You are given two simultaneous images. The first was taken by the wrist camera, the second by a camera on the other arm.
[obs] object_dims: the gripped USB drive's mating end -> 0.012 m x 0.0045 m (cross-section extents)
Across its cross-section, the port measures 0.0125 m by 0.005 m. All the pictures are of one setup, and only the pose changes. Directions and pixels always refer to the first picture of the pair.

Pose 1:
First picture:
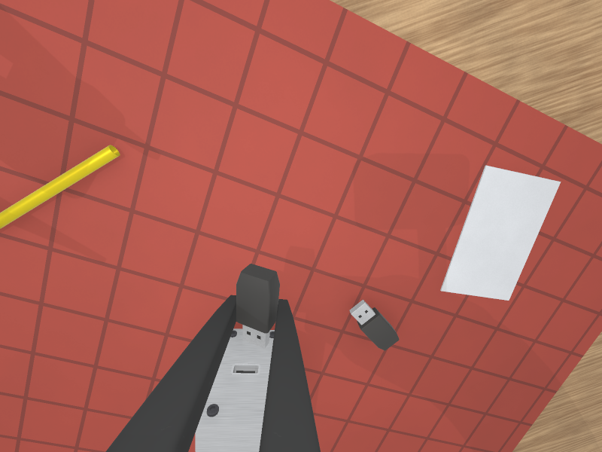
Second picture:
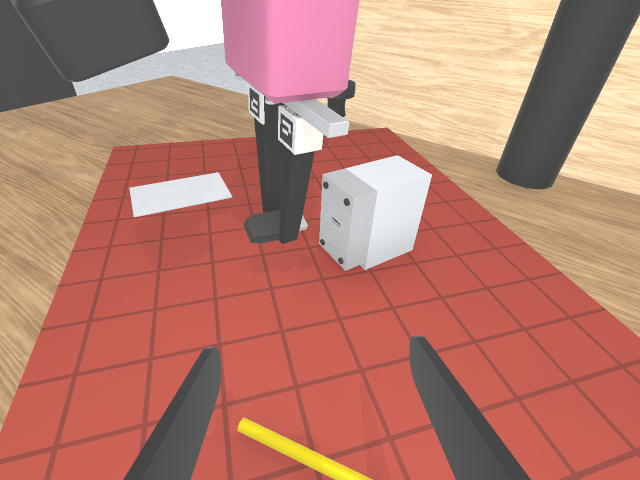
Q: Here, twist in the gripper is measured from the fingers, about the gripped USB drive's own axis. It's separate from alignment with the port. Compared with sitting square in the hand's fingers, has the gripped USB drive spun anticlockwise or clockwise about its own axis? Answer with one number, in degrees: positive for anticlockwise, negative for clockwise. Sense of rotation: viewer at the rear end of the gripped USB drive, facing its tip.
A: -21
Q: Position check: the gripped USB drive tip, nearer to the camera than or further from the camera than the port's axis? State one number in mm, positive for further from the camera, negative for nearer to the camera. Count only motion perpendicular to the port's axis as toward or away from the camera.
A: -6.8
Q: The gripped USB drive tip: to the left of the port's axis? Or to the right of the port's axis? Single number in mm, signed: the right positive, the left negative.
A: +3.9
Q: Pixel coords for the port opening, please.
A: (246, 369)

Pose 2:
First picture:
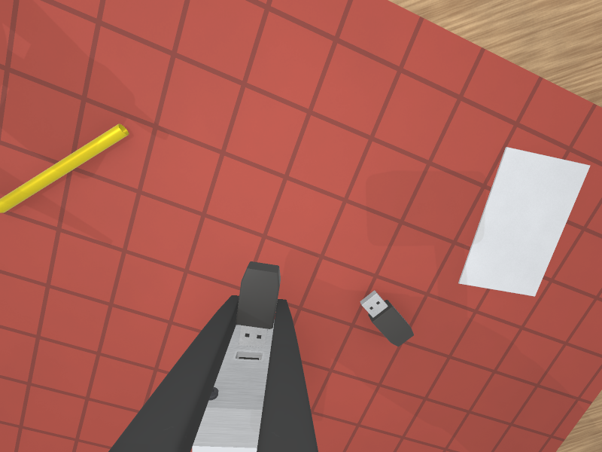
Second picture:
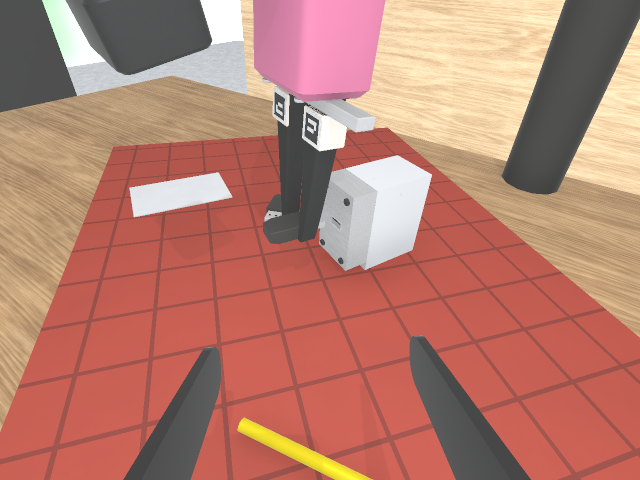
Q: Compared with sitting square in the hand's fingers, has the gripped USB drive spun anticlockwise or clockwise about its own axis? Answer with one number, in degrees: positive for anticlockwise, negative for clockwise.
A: 0
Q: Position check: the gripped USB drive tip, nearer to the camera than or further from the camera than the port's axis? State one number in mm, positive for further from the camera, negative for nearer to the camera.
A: -5.1
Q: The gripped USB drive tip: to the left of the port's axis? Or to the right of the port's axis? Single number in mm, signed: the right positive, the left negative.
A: +1.1
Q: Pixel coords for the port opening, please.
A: (249, 355)

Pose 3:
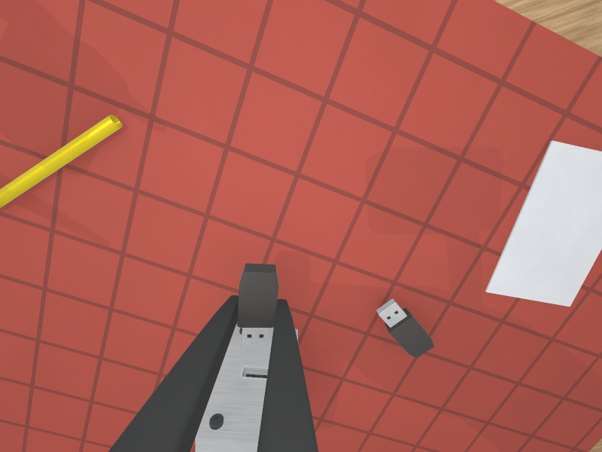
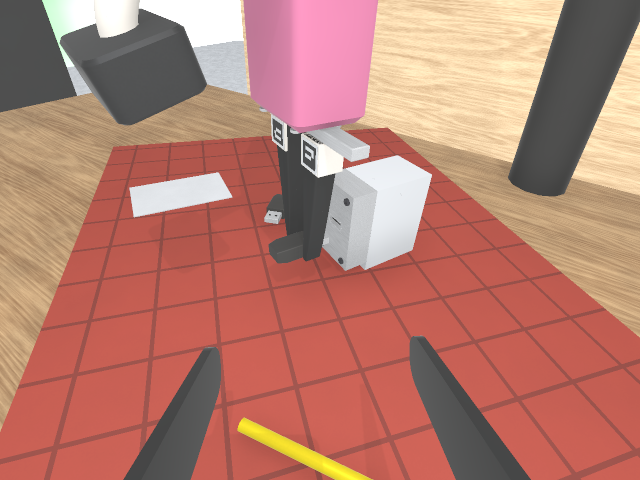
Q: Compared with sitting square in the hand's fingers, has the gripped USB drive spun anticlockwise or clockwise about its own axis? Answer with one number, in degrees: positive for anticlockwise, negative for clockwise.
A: +7
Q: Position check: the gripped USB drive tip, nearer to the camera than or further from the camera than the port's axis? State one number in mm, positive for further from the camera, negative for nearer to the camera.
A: +7.0
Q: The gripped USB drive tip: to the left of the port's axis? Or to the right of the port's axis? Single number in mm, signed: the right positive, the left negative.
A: -1.9
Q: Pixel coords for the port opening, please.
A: (257, 372)

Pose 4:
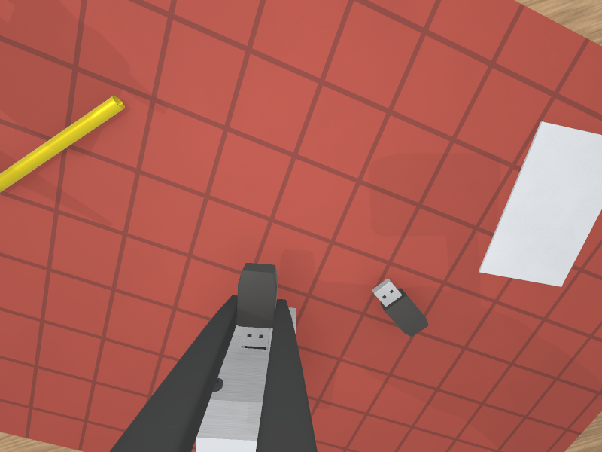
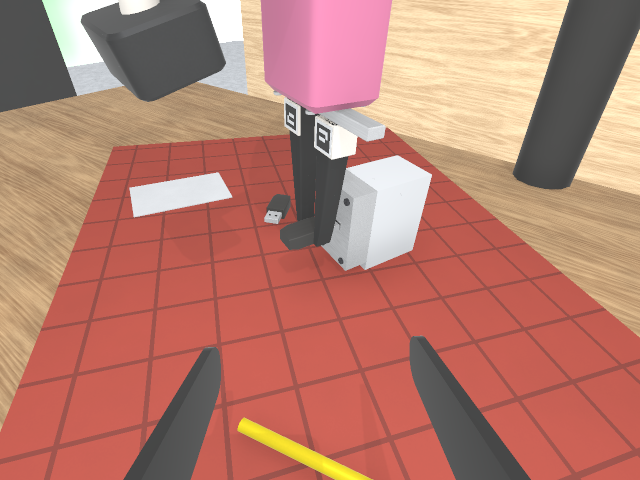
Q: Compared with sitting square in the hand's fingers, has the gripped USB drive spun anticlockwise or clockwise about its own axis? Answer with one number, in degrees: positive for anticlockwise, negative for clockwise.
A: 0
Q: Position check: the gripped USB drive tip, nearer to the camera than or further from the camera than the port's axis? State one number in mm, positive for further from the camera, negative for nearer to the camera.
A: +0.1
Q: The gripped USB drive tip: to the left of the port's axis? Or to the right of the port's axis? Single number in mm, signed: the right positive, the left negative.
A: 0.0
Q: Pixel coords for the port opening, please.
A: (255, 344)

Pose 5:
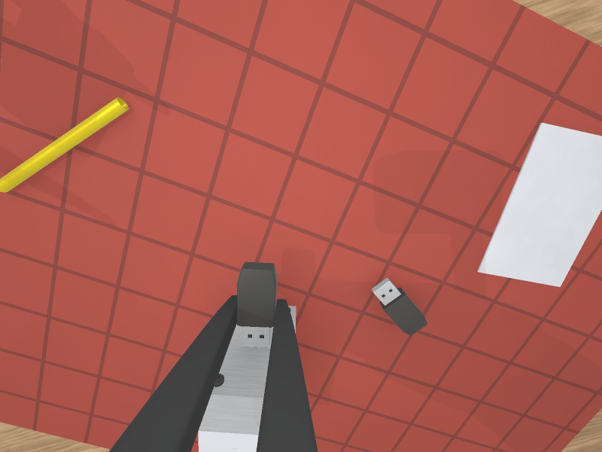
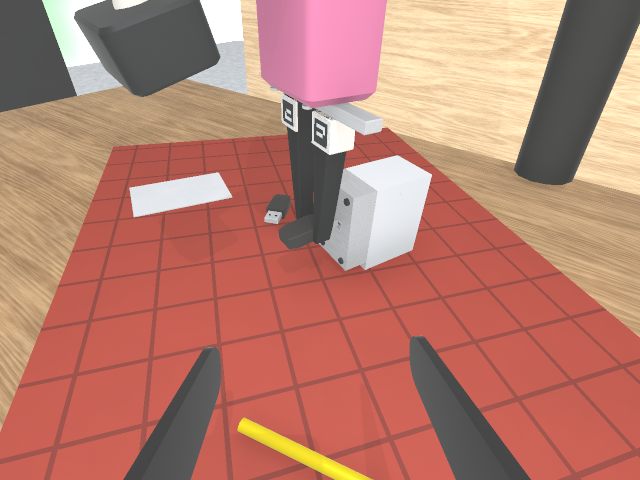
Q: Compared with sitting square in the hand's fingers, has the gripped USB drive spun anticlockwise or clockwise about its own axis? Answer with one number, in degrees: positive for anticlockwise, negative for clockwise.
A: 0
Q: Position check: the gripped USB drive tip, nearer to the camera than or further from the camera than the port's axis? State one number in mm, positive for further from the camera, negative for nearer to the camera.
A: -3.4
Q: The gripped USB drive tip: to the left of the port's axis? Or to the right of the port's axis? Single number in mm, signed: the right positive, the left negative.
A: +0.2
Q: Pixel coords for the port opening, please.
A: (256, 341)

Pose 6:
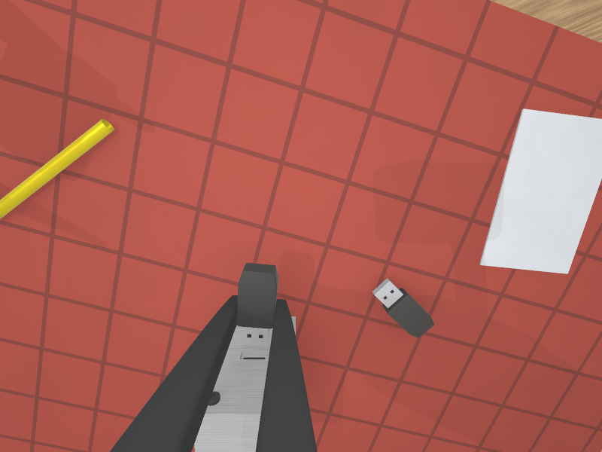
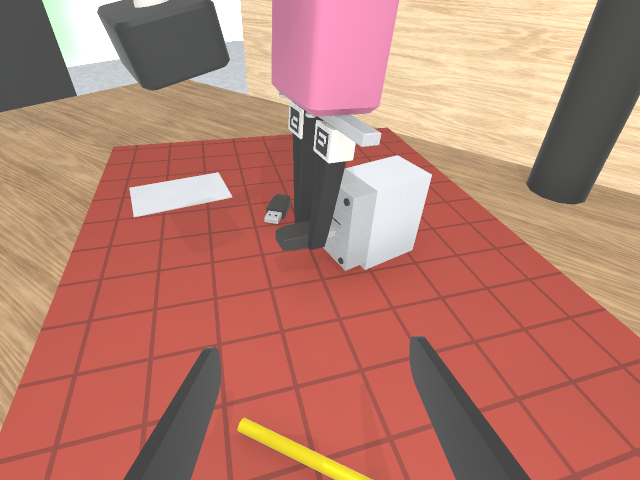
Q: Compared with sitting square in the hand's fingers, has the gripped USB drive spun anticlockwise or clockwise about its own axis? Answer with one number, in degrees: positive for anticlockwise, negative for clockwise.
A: 0
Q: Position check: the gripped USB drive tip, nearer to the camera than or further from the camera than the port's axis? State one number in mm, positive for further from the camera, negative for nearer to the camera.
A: +4.2
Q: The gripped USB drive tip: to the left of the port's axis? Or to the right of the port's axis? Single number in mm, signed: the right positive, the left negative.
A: +0.5
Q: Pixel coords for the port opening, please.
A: (254, 355)
